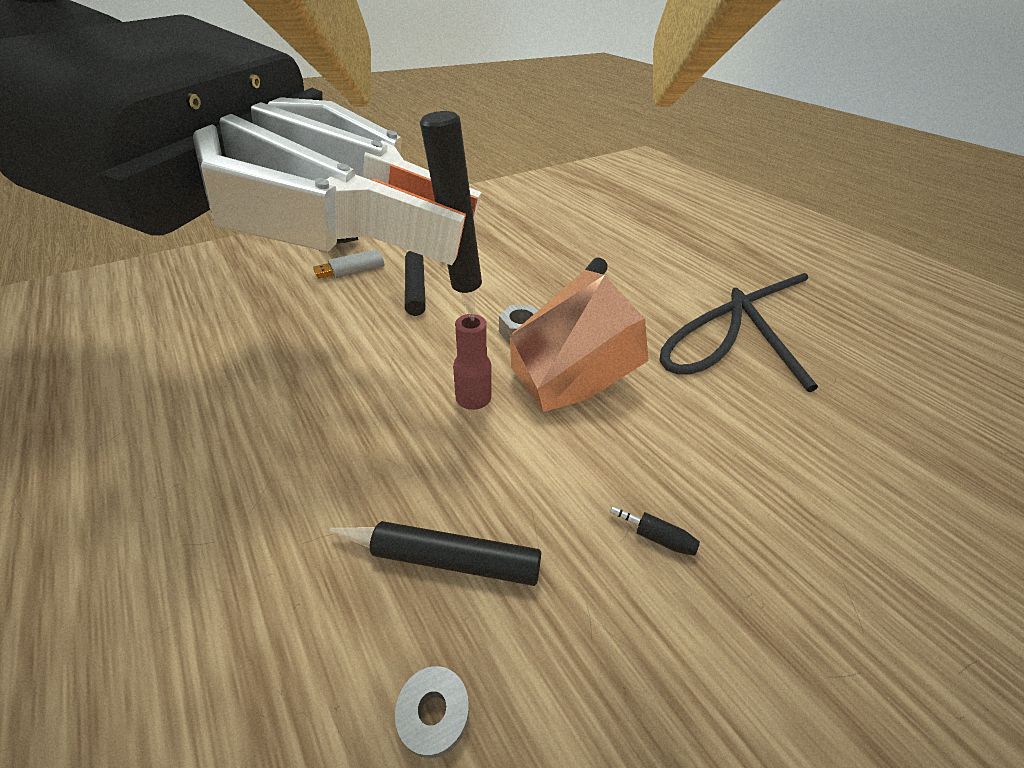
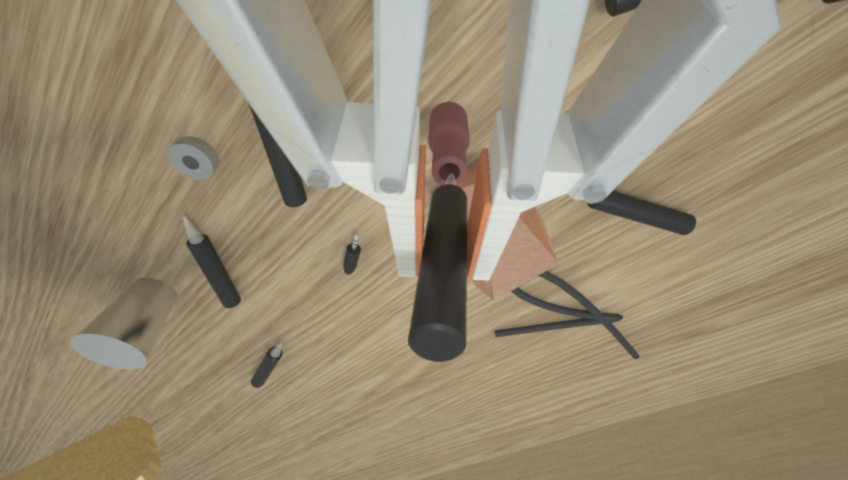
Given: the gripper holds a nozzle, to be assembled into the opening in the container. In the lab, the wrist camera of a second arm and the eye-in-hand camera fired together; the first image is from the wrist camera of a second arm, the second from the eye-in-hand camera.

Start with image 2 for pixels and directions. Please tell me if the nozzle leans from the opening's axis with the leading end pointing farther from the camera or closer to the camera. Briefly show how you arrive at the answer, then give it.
Leading end at (451, 175)
50 mm back along its center line: (445, 246)
If it were straight, that would be at (453, 257)
The difference has a component of 10.5 px closer to the camera
At about 2.2 px/mm, that's 10.5 / 2.2 = 4.8 mm
Its back end leans asin(4.8 / 50) = 6° that way, so its leading end points farther from the camera
Answer: farther
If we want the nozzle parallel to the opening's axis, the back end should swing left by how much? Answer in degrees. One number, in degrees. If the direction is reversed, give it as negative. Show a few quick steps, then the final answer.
Leading end at (451, 175)
50 mm back along its center line: (445, 246)
If it were straight, that would be at (453, 257)
The difference has a component of 7.8 px left
At about 3.06 px/mm, that's 7.8 / 3.06 = 2.5 mm
Its back end leans asin(2.5 / 50) = 3° that way, so its leading end points right
Answer: -3
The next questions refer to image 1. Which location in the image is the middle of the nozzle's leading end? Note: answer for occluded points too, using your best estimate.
(472, 319)
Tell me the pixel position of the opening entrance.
(470, 322)
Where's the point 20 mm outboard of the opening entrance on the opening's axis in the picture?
(469, 287)
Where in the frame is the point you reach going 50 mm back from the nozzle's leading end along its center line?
(456, 223)
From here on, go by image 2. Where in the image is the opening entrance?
(449, 172)
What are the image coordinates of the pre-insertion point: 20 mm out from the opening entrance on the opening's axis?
(449, 199)
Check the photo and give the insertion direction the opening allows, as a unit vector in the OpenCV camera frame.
[0.02, -0.67, 0.74]
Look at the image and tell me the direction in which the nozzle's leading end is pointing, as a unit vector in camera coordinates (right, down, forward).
[0.08, -0.60, 0.80]
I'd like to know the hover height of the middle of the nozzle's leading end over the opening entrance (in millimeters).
1.4 mm
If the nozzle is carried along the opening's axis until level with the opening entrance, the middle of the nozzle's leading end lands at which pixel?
(451, 173)
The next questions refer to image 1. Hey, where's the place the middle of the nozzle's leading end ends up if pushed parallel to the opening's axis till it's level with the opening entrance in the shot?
(472, 321)
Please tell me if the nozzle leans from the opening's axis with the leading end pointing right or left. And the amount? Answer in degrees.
right, 6°
